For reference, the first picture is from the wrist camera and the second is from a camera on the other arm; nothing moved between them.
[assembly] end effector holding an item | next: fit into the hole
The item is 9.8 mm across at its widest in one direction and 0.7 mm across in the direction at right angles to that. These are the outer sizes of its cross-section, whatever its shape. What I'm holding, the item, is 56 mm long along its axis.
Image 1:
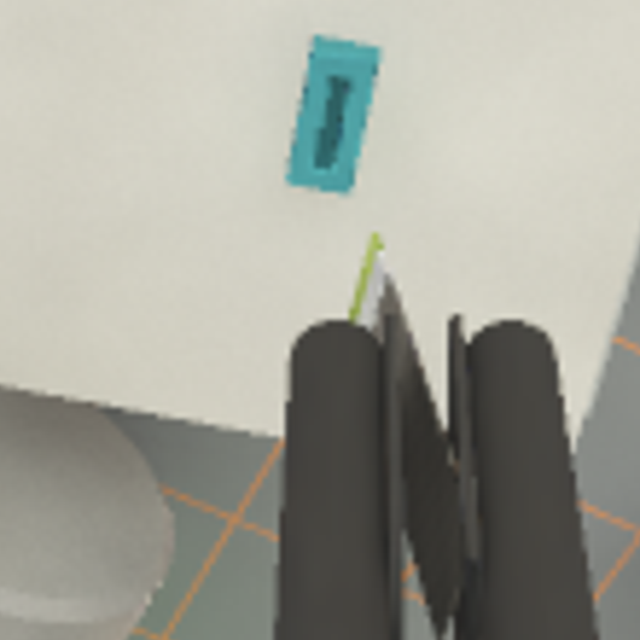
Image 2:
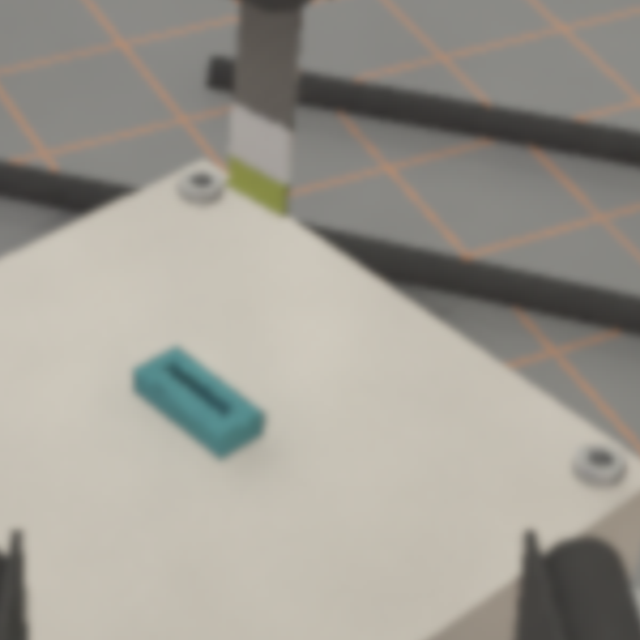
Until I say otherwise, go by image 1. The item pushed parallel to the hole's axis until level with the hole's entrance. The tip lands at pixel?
(374, 154)
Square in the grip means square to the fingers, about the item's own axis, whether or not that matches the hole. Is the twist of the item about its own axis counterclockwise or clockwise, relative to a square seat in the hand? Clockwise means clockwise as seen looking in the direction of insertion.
clockwise
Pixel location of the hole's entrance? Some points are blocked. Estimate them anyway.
(331, 125)
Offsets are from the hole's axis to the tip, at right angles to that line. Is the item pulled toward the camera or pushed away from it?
pushed
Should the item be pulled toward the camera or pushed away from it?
pulled
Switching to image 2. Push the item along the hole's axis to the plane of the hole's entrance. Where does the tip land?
(243, 380)
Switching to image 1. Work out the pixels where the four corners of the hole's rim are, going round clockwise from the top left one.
(331, 77), (350, 80), (331, 172), (313, 168)
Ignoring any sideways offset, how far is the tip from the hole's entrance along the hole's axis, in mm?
26.4 mm
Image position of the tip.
(362, 279)
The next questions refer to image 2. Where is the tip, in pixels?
(256, 201)
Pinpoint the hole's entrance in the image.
(198, 388)
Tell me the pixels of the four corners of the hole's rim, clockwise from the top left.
(162, 368), (174, 361), (235, 408), (223, 415)
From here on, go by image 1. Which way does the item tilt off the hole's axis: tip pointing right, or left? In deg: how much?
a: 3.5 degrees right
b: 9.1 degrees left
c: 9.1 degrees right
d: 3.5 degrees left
b
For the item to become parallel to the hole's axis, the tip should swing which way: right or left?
right
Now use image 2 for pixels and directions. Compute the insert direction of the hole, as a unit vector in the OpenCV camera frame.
[-0.04, 0.68, 0.74]
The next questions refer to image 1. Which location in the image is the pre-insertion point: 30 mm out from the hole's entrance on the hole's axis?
(311, 266)
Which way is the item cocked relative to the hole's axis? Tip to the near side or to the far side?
far side
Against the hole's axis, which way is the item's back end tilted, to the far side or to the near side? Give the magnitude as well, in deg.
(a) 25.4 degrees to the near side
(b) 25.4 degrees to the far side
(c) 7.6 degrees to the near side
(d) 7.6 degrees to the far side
c
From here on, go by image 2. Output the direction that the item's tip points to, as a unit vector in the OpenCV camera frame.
[-0.06, 0.81, 0.58]
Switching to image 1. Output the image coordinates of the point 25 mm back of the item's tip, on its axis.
(399, 397)
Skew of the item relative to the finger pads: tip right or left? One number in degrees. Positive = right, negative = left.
-7.1
